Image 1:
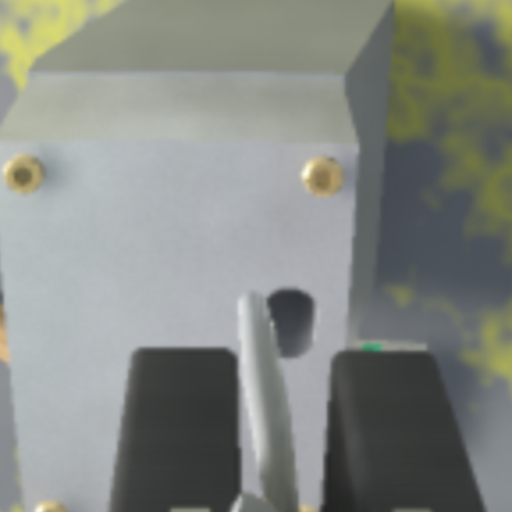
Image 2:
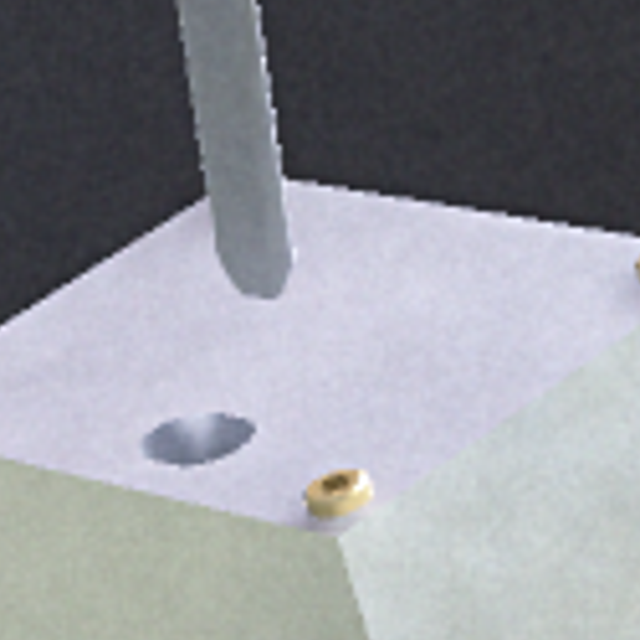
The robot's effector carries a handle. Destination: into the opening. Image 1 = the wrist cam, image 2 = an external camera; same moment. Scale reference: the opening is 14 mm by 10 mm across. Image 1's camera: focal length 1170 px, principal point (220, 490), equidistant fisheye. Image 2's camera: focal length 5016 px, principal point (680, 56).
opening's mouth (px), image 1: (288, 323)
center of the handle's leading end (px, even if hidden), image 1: (255, 310)
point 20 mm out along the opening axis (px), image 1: (292, 382)
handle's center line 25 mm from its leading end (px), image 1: (260, 350)
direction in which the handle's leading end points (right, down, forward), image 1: [0.00, -0.36, 0.93]
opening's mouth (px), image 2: (196, 438)
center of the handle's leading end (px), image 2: (260, 290)
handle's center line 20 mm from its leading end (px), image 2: (235, 125)
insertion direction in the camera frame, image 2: [0.25, 0.90, 0.36]
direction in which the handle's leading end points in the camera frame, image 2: [0.08, 0.84, 0.54]
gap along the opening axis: 15.6 mm
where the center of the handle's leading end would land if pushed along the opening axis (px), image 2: (303, 424)
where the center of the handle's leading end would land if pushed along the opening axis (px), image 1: (255, 269)
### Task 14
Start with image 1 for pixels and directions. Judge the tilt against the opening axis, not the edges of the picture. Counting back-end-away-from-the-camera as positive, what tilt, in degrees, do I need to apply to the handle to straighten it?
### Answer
14 degrees
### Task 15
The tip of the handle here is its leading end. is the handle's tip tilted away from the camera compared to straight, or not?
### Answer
yes
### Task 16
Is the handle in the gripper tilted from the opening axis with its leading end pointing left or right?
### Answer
left
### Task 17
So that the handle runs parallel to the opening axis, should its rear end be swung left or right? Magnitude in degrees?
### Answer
2° left
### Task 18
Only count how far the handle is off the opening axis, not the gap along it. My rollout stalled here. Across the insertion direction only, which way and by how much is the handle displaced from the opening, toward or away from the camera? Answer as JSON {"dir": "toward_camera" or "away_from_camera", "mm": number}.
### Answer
{"dir": "toward_camera", "mm": 10.7}
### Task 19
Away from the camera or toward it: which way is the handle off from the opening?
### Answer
toward
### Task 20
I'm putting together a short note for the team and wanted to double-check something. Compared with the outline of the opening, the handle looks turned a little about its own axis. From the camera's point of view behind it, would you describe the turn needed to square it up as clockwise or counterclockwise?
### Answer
Clockwise
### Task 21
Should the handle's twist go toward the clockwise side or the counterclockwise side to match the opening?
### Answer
clockwise
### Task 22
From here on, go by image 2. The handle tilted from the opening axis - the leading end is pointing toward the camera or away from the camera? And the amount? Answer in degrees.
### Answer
13° away
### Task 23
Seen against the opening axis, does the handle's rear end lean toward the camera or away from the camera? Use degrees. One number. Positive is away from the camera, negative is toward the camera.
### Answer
-13
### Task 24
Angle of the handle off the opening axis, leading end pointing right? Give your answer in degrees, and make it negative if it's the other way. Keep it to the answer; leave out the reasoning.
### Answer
-7
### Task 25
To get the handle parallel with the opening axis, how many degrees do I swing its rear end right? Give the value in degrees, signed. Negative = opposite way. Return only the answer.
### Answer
-7
